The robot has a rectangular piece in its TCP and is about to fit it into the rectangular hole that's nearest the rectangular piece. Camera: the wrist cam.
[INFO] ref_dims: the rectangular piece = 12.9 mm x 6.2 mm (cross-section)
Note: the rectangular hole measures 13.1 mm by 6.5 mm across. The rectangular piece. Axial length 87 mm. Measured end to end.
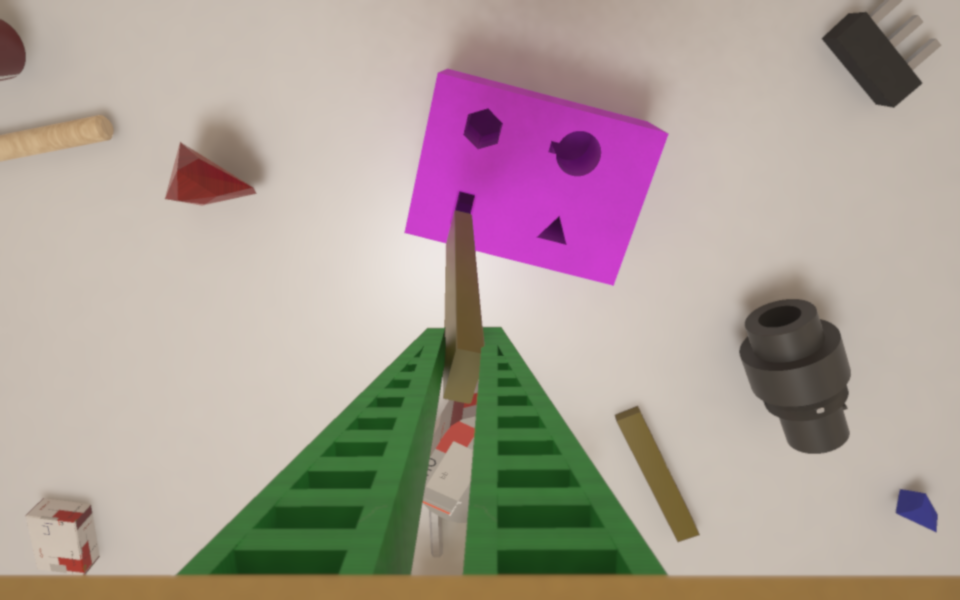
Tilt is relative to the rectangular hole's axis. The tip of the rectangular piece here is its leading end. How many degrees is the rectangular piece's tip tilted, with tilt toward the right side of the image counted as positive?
-5°

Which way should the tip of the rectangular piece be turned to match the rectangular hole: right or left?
Right

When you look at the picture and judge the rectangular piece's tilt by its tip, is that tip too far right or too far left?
The tip is too far left.

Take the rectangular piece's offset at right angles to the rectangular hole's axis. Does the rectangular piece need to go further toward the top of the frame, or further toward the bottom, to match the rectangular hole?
Further toward the bottom

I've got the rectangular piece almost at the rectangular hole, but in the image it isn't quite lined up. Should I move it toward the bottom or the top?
bottom

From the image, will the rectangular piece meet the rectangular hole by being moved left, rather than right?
Yes

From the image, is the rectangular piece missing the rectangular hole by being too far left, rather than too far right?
No

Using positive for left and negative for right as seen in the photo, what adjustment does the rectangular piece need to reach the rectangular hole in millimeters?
+1.1 mm

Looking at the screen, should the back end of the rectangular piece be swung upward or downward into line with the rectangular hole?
upward

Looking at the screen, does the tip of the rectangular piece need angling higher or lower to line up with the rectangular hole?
Lower

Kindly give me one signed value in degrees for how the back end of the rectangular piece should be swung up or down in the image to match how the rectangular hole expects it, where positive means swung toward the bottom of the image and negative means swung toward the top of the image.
-4°

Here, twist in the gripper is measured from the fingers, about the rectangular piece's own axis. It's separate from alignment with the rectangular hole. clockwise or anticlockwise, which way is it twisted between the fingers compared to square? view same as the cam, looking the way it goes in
clockwise

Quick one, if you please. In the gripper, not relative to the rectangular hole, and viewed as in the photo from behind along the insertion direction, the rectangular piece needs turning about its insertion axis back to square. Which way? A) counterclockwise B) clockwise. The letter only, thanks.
A

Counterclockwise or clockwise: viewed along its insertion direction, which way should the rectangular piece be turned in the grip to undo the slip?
It should be turned counterclockwise in the grip.
